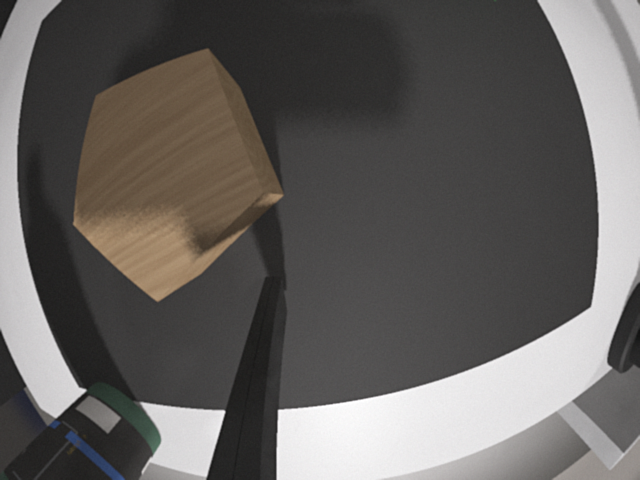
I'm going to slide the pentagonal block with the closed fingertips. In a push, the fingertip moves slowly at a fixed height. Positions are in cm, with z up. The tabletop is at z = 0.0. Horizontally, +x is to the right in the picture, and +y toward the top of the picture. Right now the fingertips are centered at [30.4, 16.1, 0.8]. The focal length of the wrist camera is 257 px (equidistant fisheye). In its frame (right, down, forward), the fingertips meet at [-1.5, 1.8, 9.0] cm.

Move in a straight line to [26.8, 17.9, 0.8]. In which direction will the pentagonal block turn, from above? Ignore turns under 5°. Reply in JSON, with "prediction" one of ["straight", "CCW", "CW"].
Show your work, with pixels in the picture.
The push goes from [277, 291] to [183, 242].
In the picture, it goes mostly left.
The center of mass is at [167, 172]. Projected to the push's height, it's at [179, 174].
The push's line passes below the center of mass.
Pushing left, below the center of mass, turns it clockwise.
Answer: {"prediction": "CW"}

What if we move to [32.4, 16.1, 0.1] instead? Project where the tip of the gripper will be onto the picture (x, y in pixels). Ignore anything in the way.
[331, 285]

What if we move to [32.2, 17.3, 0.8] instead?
[328, 260]

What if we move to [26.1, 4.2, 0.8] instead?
[225, 459]

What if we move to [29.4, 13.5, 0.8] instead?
[255, 350]
